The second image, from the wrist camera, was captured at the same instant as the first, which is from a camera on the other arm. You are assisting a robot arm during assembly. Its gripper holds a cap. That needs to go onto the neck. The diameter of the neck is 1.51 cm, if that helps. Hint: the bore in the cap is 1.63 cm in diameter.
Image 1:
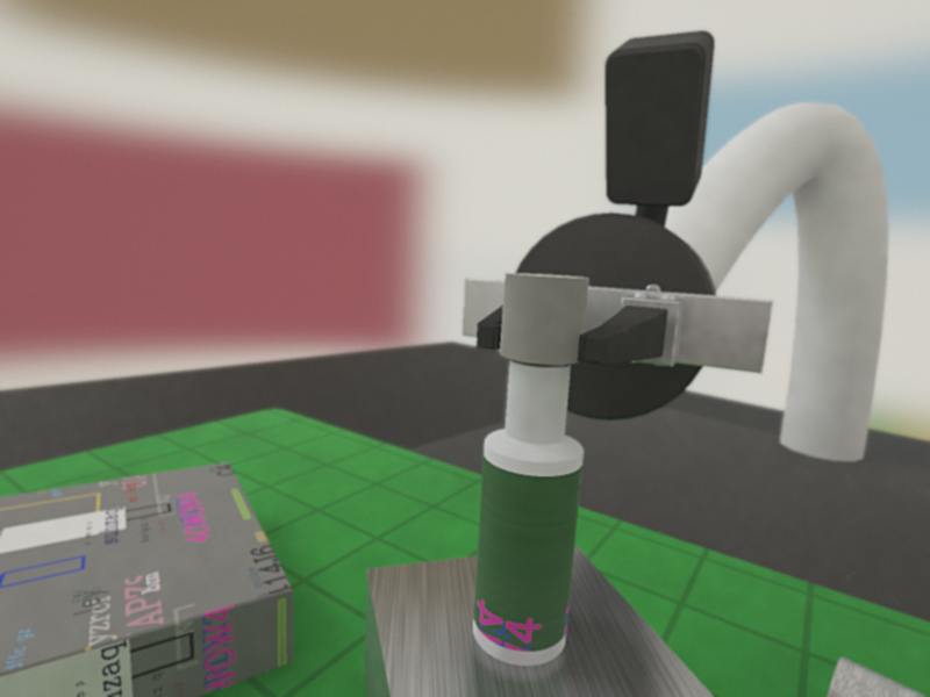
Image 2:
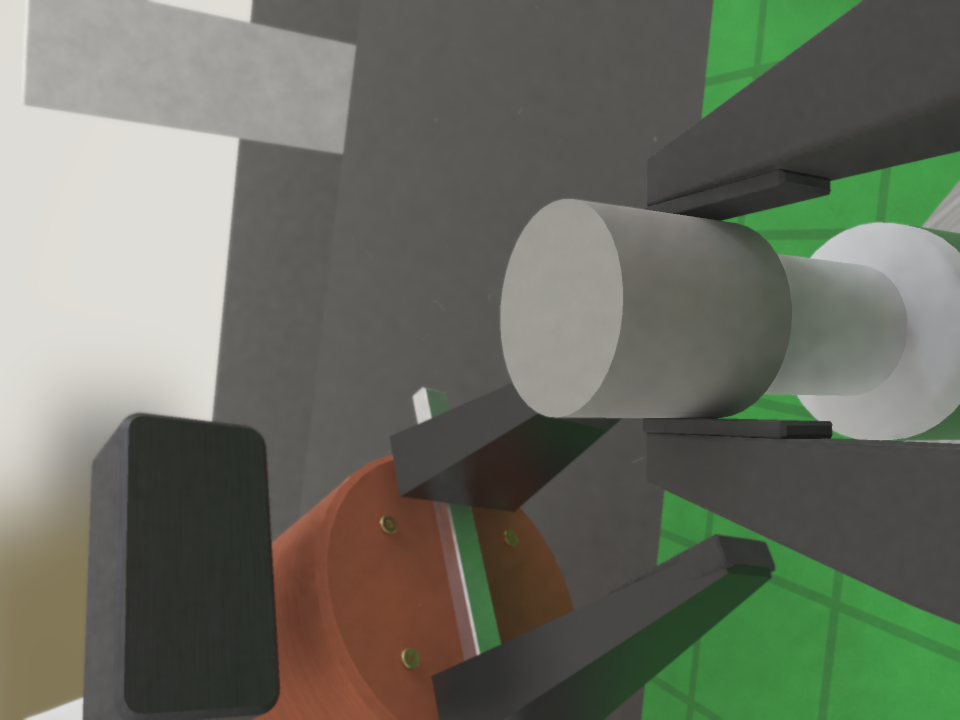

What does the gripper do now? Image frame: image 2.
It's lined up and straight, so guide it straight on.
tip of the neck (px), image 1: (540, 360)
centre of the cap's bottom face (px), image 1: (540, 357)
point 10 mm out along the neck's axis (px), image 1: (543, 321)
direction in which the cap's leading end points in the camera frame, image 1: [-0.05, 0.98, 0.17]
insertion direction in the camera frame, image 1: [-0.05, 0.98, 0.17]
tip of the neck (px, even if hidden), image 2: (724, 321)
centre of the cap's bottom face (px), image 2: (717, 320)
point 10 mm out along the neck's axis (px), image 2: (649, 315)
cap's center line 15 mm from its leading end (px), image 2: (600, 311)
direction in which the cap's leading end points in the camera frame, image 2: [0.87, 0.03, 0.49]
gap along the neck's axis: 1 mm
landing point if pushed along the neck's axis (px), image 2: (724, 321)
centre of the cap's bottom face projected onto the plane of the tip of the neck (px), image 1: (540, 360)
